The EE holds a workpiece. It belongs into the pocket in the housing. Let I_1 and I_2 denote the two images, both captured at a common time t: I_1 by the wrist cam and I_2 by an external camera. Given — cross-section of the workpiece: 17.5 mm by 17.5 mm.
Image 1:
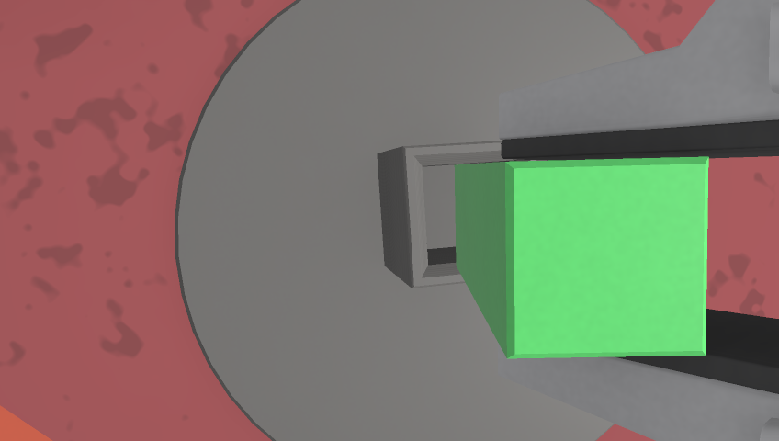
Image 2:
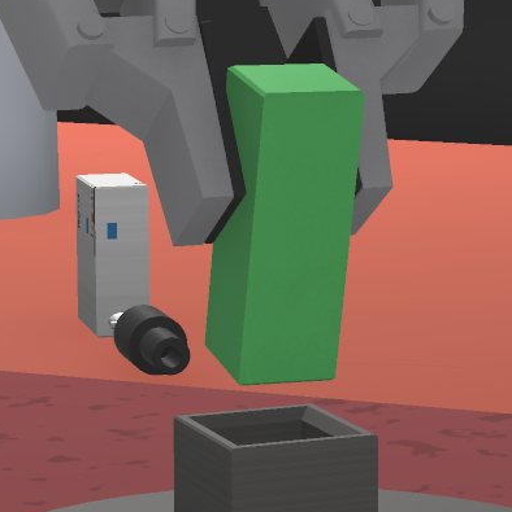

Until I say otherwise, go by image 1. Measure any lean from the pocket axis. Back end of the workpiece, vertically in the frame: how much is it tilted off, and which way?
3°, down

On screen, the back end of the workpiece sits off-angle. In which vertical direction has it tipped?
Down

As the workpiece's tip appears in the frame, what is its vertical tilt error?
Tip tilted up

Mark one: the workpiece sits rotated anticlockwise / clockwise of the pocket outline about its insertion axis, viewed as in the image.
clockwise

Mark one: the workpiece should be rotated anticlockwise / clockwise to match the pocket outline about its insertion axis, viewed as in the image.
anticlockwise

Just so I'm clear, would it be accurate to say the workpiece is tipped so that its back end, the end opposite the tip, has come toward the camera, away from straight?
Yes

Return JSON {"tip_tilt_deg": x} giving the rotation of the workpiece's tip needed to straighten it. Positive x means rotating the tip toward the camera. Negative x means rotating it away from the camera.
{"tip_tilt_deg": 11}

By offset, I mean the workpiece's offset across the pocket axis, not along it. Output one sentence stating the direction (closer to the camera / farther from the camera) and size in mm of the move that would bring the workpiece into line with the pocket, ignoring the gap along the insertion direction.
Move it 1.7 mm closer to the camera.

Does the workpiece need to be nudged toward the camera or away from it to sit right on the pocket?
Toward it

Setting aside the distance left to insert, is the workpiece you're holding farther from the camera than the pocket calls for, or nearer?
Farther
